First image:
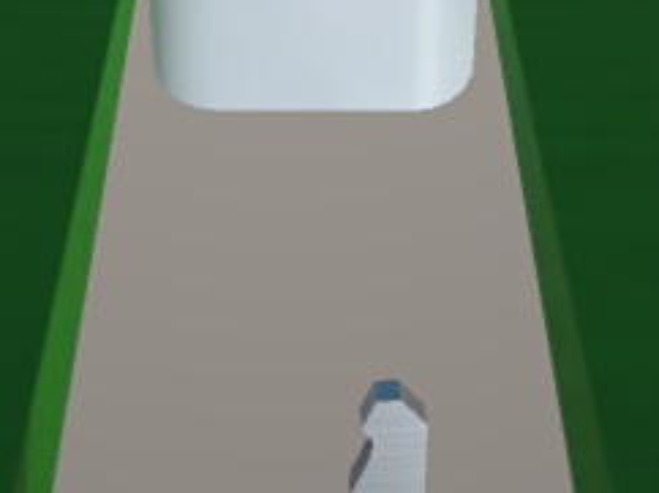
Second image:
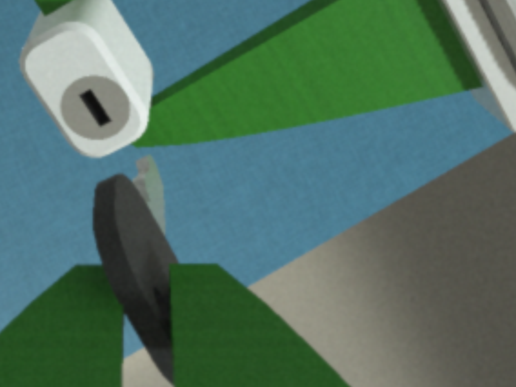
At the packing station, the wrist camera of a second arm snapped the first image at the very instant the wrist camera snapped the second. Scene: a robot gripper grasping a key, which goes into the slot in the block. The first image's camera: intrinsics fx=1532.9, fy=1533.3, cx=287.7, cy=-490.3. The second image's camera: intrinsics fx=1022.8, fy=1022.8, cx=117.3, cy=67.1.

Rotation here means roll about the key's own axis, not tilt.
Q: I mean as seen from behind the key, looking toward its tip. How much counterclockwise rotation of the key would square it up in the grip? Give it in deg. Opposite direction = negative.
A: -26.2

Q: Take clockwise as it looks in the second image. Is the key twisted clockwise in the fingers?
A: No

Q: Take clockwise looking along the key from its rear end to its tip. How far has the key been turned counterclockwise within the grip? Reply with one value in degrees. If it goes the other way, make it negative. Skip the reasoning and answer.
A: +26.2
